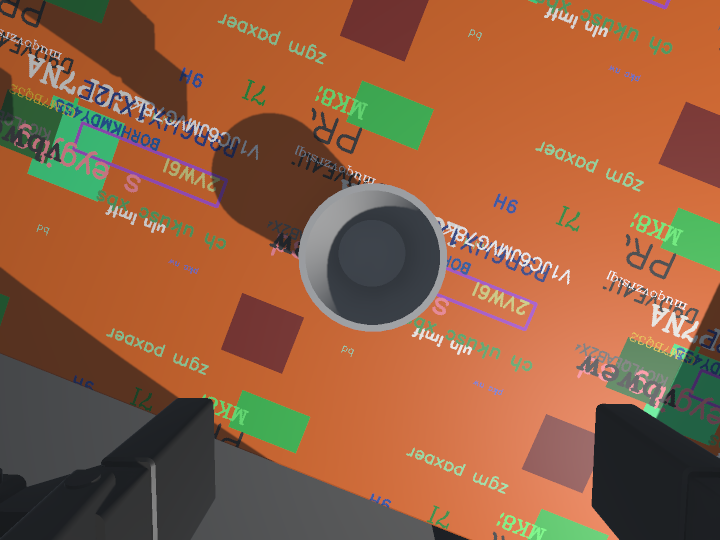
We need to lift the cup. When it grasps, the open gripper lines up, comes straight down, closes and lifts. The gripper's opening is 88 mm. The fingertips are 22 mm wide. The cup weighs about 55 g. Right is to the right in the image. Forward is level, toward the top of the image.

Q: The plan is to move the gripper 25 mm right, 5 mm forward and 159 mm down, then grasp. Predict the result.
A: A finger hits the cup on the way in.
